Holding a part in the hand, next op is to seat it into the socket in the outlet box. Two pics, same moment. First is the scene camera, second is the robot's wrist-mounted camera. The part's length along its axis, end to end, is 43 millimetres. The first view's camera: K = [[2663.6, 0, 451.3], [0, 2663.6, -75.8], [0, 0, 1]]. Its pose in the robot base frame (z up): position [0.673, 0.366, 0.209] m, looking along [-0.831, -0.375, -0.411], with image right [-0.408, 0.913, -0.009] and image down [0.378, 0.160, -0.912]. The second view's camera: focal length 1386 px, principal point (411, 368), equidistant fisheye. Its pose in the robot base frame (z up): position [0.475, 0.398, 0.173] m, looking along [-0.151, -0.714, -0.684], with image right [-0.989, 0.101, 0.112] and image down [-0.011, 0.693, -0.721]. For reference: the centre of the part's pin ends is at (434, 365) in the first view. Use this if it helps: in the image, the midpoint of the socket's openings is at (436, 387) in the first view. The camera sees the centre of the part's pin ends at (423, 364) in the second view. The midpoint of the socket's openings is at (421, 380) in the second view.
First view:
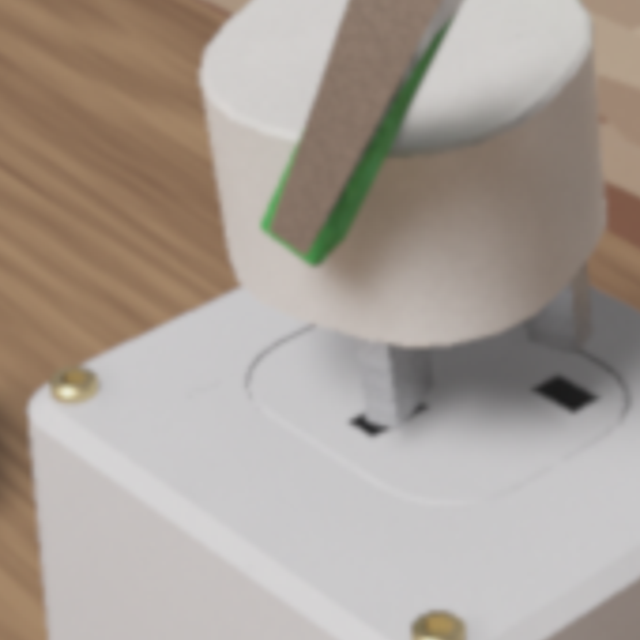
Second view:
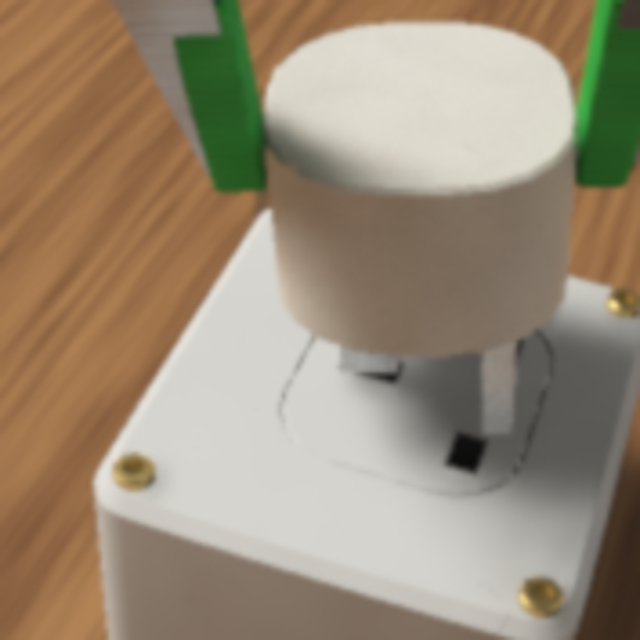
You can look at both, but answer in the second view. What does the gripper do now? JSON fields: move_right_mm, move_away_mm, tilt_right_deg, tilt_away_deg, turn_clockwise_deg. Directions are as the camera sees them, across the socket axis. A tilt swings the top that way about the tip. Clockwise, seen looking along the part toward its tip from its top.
{"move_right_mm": 0.1, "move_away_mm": -0.2, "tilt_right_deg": 7, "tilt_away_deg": 0, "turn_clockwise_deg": 17}
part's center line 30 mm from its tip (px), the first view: (408, 146)
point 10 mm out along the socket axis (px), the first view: (436, 312)
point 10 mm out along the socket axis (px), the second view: (430, 328)
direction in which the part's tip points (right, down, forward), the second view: [0.02, 0.74, 0.67]
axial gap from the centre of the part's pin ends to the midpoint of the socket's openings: 2.9 mm
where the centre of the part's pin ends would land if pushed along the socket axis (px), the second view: (421, 379)
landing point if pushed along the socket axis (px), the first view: (435, 387)
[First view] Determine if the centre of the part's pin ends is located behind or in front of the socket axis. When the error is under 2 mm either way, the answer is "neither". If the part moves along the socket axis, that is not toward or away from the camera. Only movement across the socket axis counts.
neither
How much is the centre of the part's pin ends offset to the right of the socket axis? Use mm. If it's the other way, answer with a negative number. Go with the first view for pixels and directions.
-0.2
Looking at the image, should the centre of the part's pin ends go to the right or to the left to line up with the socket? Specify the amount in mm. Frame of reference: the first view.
right, 0.2 mm
